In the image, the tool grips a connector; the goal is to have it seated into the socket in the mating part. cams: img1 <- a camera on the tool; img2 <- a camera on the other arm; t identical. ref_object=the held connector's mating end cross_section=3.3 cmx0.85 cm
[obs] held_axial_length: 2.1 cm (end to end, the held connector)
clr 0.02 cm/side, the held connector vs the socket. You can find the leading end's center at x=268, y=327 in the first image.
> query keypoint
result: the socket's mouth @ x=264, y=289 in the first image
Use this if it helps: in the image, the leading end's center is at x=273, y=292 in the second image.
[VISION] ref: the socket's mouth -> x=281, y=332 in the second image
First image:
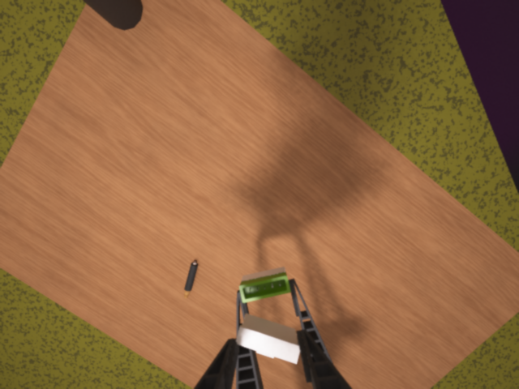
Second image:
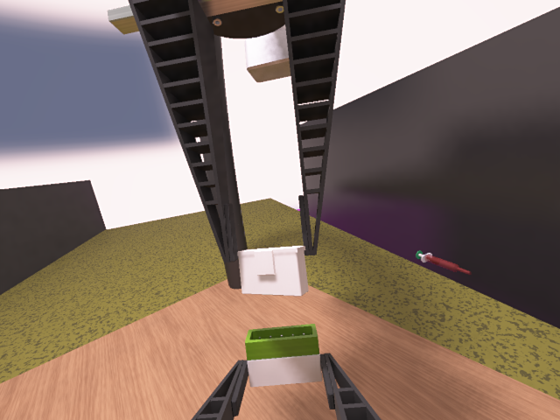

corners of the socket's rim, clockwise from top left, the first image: x=242, y=288, x=284, y=278, x=287, y=290, x=244, y=299
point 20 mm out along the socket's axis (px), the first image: x=264, y=301
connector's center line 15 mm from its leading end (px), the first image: x=267, y=339
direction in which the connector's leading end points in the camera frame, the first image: [0.07, 0.12, 0.99]
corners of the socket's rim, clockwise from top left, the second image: x=251, y=331, x=311, y=325, x=313, y=334, x=249, y=340
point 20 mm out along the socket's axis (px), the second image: x=277, y=296
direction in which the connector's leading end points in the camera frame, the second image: [0.11, 0.99, -0.07]
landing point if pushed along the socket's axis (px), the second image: x=280, y=348
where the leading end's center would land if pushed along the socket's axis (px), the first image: x=268, y=307
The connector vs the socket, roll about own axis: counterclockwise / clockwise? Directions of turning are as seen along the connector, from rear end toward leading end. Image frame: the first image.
clockwise
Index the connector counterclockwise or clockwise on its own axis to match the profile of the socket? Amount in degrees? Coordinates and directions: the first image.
28° counterclockwise
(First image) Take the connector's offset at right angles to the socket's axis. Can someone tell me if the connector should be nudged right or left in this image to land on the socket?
It should be nudged left.
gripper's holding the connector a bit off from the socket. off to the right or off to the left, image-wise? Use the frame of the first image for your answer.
to the right
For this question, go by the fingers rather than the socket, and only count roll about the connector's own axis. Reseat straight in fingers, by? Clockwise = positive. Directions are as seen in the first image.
-23°
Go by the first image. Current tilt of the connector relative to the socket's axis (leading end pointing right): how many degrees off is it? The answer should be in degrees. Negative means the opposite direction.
2
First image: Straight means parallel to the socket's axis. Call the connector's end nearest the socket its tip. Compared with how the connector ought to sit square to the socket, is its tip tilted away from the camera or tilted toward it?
Away from the camera
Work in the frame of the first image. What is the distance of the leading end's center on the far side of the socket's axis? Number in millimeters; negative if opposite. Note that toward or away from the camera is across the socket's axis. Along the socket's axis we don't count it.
13.4
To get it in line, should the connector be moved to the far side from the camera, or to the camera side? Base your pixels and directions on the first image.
To the camera side, 13.4 mm.
